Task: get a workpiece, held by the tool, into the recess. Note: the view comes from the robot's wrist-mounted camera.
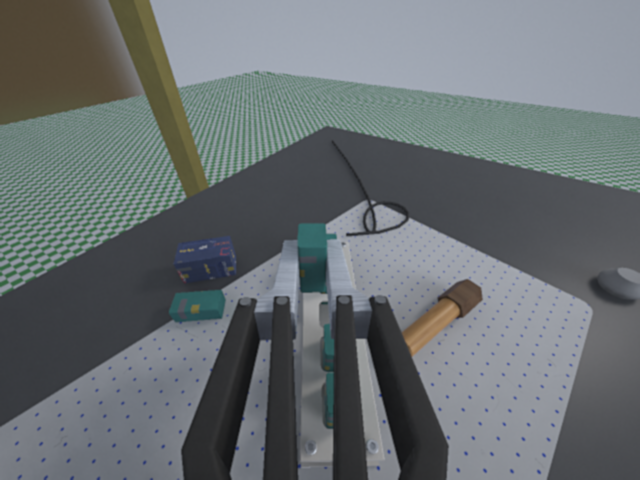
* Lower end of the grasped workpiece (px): (312, 280)
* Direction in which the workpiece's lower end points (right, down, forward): [0.00, 0.74, 0.67]
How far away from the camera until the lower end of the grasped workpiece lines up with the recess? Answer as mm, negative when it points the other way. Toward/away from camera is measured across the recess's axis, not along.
3.5
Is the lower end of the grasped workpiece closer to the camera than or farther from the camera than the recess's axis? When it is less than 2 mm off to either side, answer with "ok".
Closer
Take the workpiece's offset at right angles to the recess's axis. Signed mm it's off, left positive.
14.2 mm
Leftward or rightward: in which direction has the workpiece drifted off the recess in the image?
Leftward
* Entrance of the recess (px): (332, 313)
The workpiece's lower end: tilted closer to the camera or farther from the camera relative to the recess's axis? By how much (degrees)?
0°
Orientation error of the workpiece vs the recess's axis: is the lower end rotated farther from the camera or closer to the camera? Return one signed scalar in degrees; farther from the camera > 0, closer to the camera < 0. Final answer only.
0
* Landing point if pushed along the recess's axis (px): (313, 316)
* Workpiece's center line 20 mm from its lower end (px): (312, 257)
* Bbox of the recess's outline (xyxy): [318, 299, 347, 328]
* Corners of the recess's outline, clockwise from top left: (318, 300), (343, 299), (347, 328), (319, 328)
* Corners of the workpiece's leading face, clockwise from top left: (300, 268), (324, 268), (325, 292), (300, 293)
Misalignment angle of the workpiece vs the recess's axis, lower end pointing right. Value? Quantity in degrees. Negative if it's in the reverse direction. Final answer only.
0
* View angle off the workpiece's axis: 40°
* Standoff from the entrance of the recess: 42.2 mm
